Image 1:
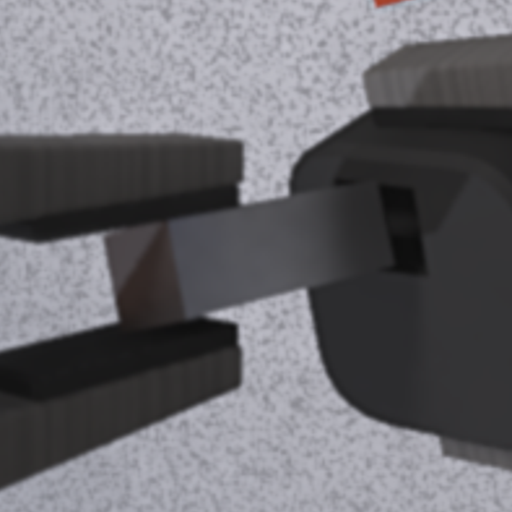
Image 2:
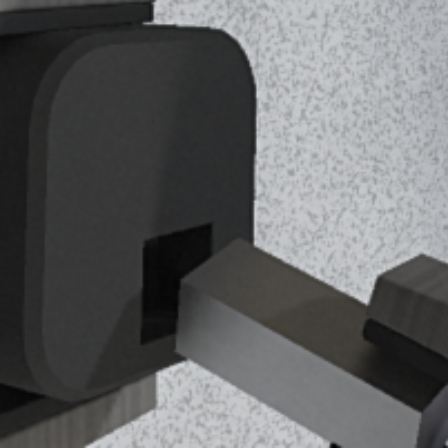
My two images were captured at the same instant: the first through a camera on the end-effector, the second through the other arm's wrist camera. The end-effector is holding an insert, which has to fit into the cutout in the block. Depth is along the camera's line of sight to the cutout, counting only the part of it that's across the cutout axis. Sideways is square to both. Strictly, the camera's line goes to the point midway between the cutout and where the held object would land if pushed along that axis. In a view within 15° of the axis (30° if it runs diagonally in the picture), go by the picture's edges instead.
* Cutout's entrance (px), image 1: (381, 228)
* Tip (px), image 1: (353, 230)
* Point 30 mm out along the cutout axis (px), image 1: (180, 385)
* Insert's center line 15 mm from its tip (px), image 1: (245, 254)
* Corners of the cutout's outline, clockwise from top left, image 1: (334, 180), (412, 188), (428, 277), (350, 265)
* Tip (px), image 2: (207, 293)
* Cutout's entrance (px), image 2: (178, 281)
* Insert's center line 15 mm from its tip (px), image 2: (331, 362)
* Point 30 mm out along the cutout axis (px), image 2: (439, 332)
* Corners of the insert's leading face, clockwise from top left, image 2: (180, 280), (238, 237), (232, 306), (175, 351)
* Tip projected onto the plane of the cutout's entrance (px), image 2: (186, 289)
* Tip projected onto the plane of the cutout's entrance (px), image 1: (369, 217)

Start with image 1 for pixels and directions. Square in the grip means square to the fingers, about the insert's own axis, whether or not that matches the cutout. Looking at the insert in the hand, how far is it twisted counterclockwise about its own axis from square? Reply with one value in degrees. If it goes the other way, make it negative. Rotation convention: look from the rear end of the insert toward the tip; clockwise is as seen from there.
16

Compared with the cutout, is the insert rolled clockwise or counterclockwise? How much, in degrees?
Counterclockwise, 17 degrees

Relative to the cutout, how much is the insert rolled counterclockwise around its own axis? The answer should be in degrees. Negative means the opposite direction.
17

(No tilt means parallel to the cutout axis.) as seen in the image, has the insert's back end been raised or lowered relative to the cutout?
it's been raised.
